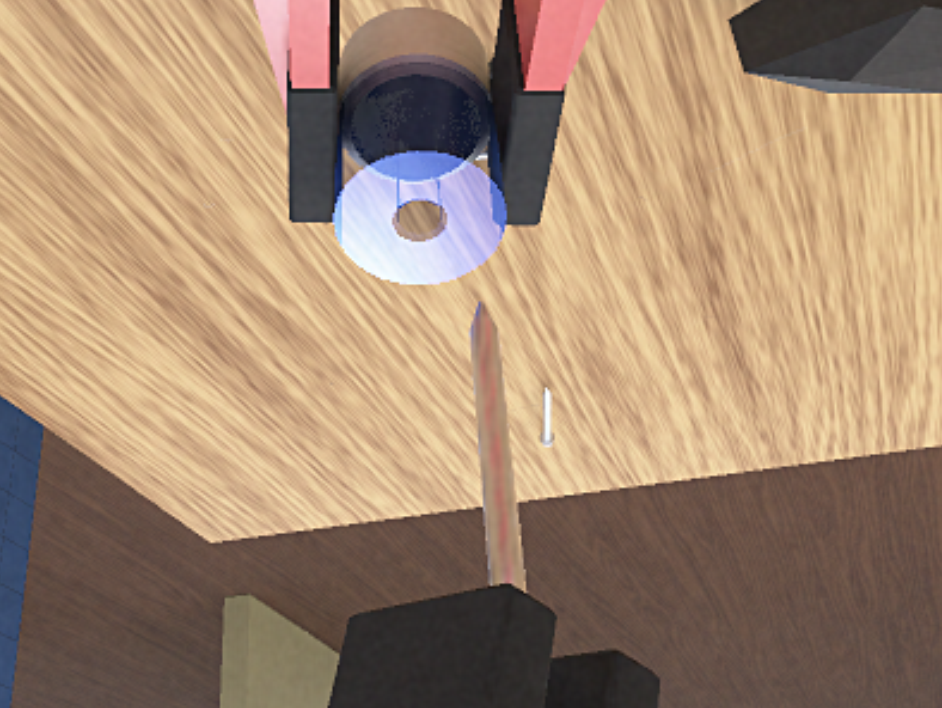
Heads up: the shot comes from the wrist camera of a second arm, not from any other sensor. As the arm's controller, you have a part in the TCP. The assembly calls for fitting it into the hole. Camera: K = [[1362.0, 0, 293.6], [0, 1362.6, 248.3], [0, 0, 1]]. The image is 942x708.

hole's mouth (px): x=419, y=220
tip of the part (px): x=481, y=302
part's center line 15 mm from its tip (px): x=492, y=427
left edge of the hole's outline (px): x=397, y=222
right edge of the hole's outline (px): x=441, y=219
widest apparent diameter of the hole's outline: 44 px
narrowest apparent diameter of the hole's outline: 34 px
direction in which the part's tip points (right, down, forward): [0.04, -0.65, 0.76]
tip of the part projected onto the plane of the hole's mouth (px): x=470, y=187
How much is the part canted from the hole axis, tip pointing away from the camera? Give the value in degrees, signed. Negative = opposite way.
0
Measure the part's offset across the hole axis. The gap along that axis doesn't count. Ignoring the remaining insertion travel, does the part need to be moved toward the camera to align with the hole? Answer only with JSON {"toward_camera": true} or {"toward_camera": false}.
{"toward_camera": false}
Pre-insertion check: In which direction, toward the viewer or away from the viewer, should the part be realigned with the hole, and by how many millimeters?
Away from the viewer, 4 mm
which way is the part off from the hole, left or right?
right
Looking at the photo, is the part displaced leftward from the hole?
No
